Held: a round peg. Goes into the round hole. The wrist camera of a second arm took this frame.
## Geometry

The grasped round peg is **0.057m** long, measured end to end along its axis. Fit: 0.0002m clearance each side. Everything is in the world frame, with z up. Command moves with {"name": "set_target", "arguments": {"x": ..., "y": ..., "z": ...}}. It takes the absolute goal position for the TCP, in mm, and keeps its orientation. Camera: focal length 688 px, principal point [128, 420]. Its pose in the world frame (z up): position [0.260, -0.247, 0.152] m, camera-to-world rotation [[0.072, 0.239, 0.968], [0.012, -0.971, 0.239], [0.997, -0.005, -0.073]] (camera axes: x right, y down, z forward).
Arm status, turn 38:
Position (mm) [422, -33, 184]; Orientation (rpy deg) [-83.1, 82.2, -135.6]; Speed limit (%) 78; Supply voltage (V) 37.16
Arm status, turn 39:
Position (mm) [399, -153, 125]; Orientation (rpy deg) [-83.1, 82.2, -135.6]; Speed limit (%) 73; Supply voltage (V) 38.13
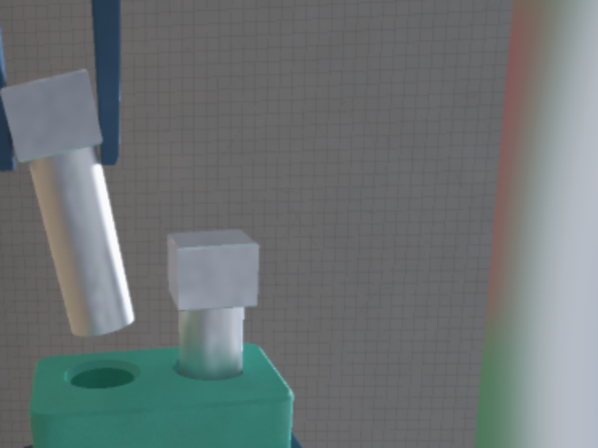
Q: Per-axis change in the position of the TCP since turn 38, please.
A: [-23, -120, -59]
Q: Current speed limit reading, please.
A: 73%
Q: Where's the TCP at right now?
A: [399, -153, 125]
